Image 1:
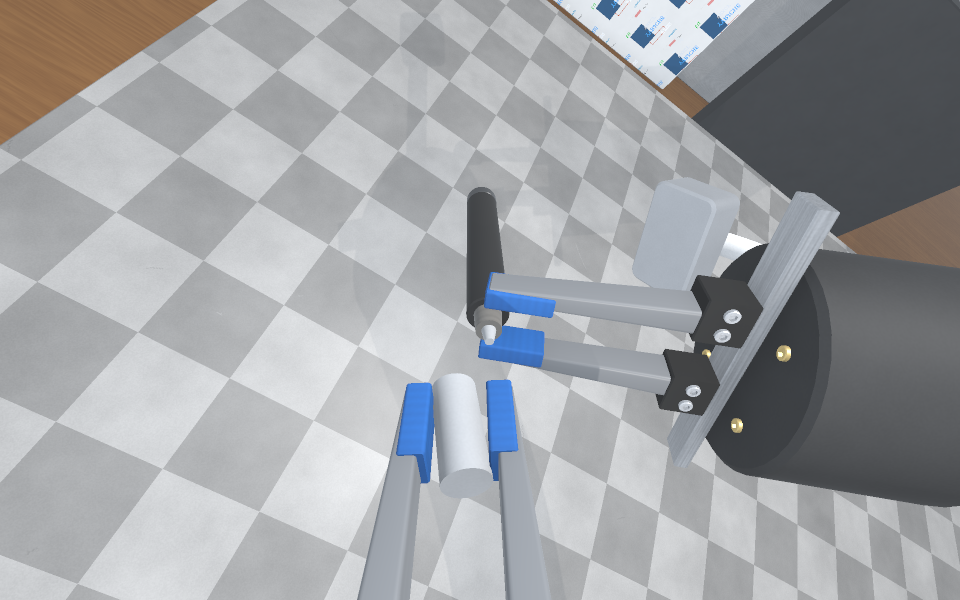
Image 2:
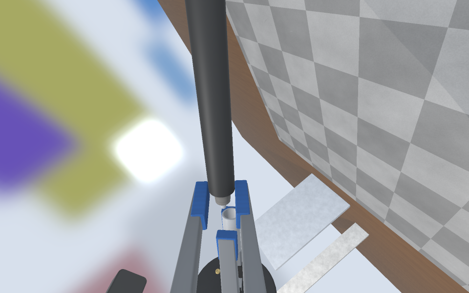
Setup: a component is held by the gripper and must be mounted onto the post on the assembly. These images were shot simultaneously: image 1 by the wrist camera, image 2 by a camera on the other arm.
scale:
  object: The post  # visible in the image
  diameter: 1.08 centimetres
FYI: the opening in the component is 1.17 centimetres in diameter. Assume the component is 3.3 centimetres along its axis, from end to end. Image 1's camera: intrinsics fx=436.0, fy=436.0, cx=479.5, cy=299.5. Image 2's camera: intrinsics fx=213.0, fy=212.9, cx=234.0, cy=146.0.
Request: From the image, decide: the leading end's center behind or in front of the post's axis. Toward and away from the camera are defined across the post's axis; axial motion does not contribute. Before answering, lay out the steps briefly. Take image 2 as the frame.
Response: Image 2: leading end at (231,213), post at (223,207)
Image 1: leading end at (453,388), post at (489,341)
Let g be the gap along the axis, d the offset away from image 2's camera, and s the offset to the right in image 2
s ≈ 5.0 mm
In image 2 it looks 5.2 mm out along the axis: 0.72 g - 0.7 d + 0.02 s = 5.2
In image 1 it looks -12.4 mm across the axis (right is positive): -0.98 d - 0.21 s = -12.4
Solving: g = 18.3 mm, d = 11.6 mm
Final answer: behind
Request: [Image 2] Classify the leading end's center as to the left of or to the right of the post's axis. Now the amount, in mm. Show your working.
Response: Leading end at (231,213), post at (223,207)
Gap along the axis ≈ 18.4 mm
Pushed straight on, it lands at (229,194)
Its miss has a component of 7.3 px to the right
Scale that way ≈ 1.46 px/mm
Offset = 7.3 / 1.46 = 5.0 mm
Final answer: 5.0 mm right
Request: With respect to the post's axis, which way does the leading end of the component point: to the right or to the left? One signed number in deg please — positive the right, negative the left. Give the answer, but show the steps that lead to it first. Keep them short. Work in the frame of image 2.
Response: Leading end at (231,213)
10 mm back along its center line: (231,224)
If it were straight, that would be at (231,222)
The difference has a component of 0.0 px to the left
At about 1.3 px/mm, that's 0.0 / 1.3 = 0.0 mm
Its back end leans asin(0.0 / 10) = 0° that way
Final answer: 0
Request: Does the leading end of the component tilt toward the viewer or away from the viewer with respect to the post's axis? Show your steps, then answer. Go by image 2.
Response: Leading end at (231,213)
10 mm back along its center line: (231,224)
If it were straight, that would be at (231,222)
The difference has a component of 1.4 px toward the viewer
At about 1.03 px/mm, that's 1.4 / 1.03 = 1.4 mm
Its back end leans asin(1.4 / 10) = 8° that way, so its leading end points away from the viewer
Final answer: away
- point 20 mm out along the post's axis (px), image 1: (491,384)
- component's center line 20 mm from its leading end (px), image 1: (460,441)
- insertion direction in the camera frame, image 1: [-0.02, -0.59, 0.81]
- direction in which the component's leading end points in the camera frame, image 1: [-0.15, -0.60, 0.79]
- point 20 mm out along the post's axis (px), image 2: (225,228)
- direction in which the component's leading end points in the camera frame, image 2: [-0.05, -0.93, -0.35]
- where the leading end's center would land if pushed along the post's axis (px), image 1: (454,349)
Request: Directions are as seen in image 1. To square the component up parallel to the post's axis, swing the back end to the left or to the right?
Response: left
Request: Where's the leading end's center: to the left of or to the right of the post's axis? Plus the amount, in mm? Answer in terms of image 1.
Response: 12.2 mm left
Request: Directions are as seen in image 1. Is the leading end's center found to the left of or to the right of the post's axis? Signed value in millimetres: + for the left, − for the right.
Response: 12.2
